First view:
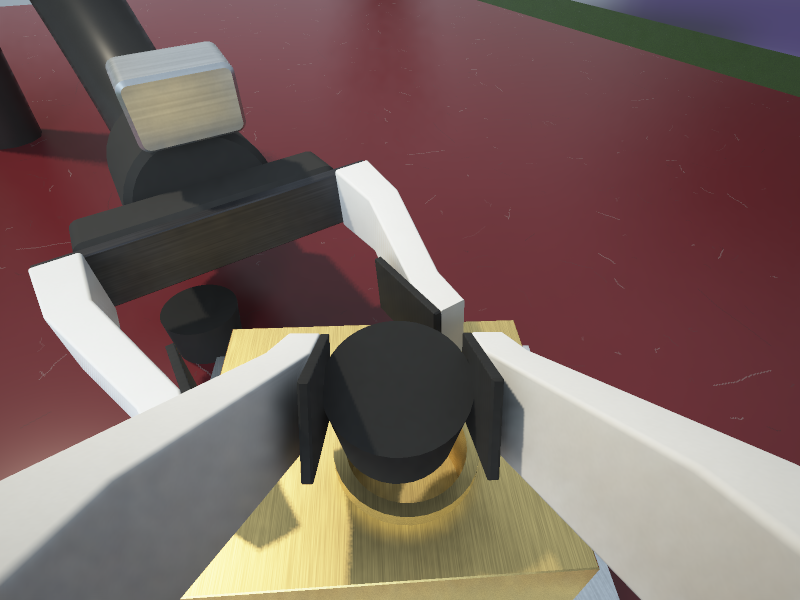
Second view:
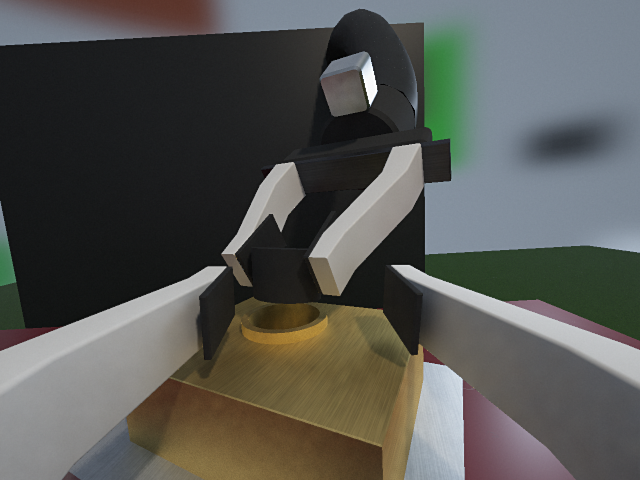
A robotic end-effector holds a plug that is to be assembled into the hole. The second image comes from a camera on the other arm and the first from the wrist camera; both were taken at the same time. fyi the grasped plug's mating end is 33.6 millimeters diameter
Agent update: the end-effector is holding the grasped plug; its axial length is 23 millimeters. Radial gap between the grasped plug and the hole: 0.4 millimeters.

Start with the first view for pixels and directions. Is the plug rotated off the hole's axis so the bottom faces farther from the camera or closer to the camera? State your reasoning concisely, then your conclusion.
If it were straight, the plug would be seen about 33° from end-on
It's seen about 24° from end-on
Its top leans 33 - 24 = 9° closer to the camera, so its bottom points farther from the camera
Answer: farther
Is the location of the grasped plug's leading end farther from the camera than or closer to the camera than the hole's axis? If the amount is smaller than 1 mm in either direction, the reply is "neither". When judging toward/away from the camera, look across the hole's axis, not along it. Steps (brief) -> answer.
The first view: bottom at [397, 424], hole at [406, 443]
The second view: bottom at [287, 296], hole at [284, 314]
Let g be the gap along the axis, d the offset away from the first view's camera, and s the offset to the right in the first view
s ≈ -2.7 mm
In the first view it looks 4.8 mm out along the axis: 0.51 g + 0.86 d + 0.02 s = 4.8
In the second view it looks 8.1 mm out along the axis: 0.94 g - 0.27 d + 0.23 s = 8.1
Solving: g = 9.3 mm, d = 0.1 mm
Answer: neither
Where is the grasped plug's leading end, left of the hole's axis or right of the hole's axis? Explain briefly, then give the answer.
Bottom at [397, 424], hole at [406, 443]
Gap along the axis ≈ 9.4 mm
Pushed straight in, it lands at [397, 442]
Its miss has a component of 9.5 px left
Scale that way ≈ 3.52 px/mm
Offset = 9.5 / 3.52 = 2.7 mm
Answer: left
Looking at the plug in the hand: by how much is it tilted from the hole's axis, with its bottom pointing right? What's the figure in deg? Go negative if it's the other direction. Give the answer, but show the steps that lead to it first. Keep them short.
Bottom at [397, 424]
20 mm back along its center line: [397, 388]
If it were straight, that would be at [398, 377]
The difference has a component of 0.5 px left
At about 4.17 px/mm, that's 0.5 / 4.17 = 0.1 mm
Its top leans asin(0.1 / 20) = 0° that way
Answer: 0
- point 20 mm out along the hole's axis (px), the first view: [408, 401]
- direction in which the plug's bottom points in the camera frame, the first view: [-0.01, 0.63, 0.78]
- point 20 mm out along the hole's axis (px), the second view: [281, 274]
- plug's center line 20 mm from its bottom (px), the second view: [288, 254]
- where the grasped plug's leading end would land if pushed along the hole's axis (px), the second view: [289, 315]
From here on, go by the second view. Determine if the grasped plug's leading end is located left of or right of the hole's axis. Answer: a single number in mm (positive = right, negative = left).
2.0
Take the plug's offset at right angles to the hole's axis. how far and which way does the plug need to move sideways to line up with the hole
2.0 mm left
